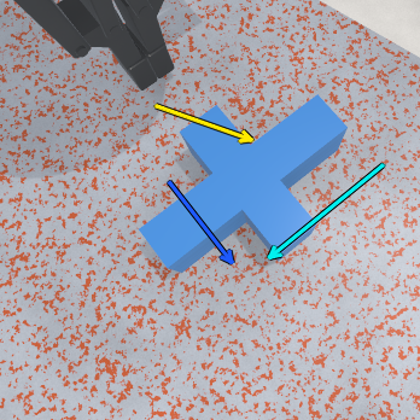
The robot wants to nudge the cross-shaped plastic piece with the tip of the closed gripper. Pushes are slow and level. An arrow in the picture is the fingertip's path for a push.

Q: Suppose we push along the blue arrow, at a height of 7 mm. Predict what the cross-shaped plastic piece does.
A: It slides, and turns counterclockwise by about 40° (seen from above).
